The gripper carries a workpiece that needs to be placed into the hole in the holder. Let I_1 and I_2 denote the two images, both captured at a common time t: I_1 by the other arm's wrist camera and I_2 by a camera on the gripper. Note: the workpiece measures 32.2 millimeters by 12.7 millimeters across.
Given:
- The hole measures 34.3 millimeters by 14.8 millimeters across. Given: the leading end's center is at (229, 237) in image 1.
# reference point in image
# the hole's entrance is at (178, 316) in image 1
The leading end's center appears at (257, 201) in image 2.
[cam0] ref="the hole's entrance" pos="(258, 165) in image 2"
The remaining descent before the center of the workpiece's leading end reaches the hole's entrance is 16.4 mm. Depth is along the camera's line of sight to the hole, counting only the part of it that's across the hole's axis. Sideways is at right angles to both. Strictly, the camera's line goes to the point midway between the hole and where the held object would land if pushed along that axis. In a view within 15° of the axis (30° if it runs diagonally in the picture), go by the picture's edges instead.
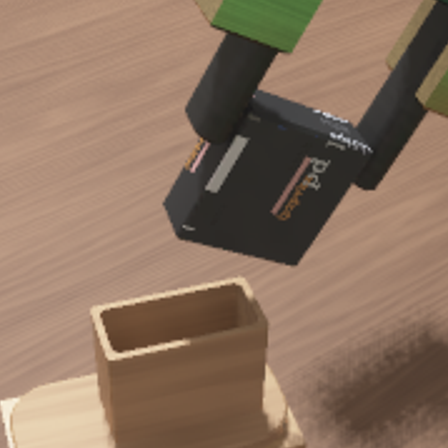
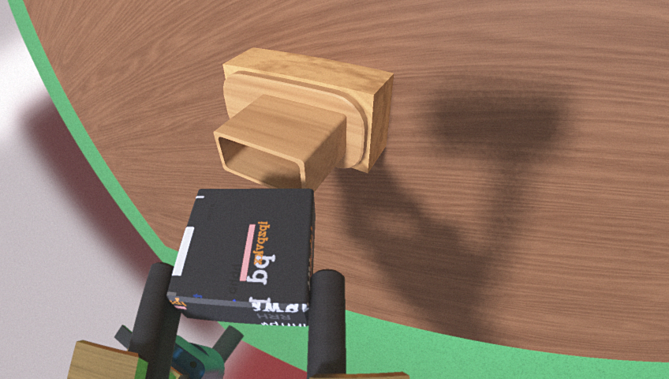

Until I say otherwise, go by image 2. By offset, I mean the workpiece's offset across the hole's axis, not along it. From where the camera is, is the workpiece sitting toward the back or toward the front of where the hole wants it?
front
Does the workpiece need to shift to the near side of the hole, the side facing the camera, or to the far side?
far
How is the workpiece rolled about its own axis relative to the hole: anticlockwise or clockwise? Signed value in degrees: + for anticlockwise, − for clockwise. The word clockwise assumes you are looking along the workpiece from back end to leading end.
-1.1
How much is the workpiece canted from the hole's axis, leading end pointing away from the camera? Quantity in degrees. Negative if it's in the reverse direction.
15.7
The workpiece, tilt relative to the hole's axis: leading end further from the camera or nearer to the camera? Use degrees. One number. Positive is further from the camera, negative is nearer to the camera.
15.7
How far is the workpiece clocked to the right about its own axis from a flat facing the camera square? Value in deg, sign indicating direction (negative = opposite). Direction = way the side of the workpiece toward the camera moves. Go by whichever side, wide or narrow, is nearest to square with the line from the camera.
-17.1
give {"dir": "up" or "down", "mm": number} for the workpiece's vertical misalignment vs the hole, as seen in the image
{"dir": "down", "mm": 8}
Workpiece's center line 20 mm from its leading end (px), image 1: (273, 166)
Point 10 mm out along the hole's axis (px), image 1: (178, 283)
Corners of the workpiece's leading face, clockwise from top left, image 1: (164, 207), (276, 236), (292, 266), (177, 238)
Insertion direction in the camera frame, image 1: [0.03, 0.78, 0.63]
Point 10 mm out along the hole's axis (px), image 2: (239, 184)
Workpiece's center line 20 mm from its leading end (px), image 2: (246, 264)
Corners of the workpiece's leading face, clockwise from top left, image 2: (202, 188), (310, 188), (312, 214), (212, 213)
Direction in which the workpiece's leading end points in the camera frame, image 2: [0.00, -0.75, 0.67]
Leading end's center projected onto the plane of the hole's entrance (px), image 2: (289, 167)
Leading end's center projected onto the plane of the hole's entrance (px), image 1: (228, 292)
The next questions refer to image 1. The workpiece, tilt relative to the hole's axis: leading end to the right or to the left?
Left
